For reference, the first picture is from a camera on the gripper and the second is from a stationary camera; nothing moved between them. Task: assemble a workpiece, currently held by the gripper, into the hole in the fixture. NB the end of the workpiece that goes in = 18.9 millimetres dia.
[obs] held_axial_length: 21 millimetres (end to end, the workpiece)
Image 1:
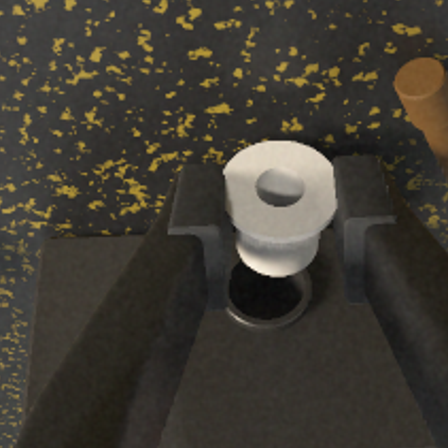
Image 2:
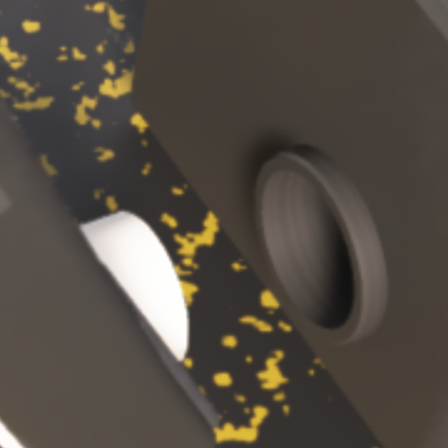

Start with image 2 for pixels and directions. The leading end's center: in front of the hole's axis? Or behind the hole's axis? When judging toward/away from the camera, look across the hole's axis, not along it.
Behind
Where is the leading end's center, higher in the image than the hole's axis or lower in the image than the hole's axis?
Higher
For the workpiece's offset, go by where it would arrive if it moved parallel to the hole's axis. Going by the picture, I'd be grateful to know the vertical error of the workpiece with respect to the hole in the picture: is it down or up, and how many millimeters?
Up, 2.4 mm
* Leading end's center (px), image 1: (277, 240)
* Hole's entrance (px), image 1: (265, 285)
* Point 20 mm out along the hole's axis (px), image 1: (265, 241)
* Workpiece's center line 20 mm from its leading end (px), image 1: (280, 188)
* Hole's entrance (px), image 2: (307, 250)
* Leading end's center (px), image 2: (145, 290)
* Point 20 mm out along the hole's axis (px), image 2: (159, 307)
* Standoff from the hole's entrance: 20.3 mm
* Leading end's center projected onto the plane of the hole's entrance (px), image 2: (295, 232)
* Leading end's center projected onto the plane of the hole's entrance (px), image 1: (276, 285)
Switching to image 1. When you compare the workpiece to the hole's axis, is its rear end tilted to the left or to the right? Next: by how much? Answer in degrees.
Right, 1.4 deg
